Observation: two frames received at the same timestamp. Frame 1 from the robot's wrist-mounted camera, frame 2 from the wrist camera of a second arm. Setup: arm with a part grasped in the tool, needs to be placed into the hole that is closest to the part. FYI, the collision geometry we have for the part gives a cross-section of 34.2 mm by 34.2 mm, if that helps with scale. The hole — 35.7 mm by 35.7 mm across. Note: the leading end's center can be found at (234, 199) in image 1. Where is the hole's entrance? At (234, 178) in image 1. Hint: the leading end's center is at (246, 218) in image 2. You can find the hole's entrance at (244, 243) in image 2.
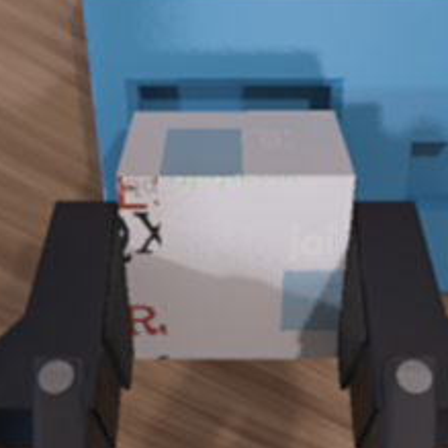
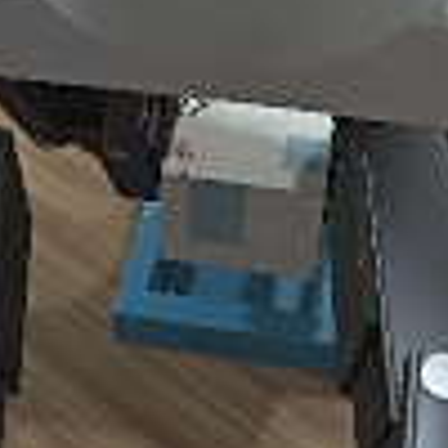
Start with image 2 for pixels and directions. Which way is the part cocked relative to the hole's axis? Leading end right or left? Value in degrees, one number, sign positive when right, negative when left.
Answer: 0
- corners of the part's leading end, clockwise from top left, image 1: (134, 111), (333, 110), (320, 275), (148, 276)
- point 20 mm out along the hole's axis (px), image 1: (234, 230)
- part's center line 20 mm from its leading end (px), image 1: (235, 258)
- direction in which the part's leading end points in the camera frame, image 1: [-0.01, -0.56, 0.83]
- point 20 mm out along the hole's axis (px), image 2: (249, 178)
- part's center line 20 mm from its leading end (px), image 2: (251, 150)
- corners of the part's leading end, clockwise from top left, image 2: (186, 162), (325, 180), (312, 280), (159, 258)
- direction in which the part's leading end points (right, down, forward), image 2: [-0.02, 0.73, 0.68]
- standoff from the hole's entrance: 8.3 mm
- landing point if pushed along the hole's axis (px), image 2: (244, 244)
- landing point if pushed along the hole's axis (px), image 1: (234, 179)
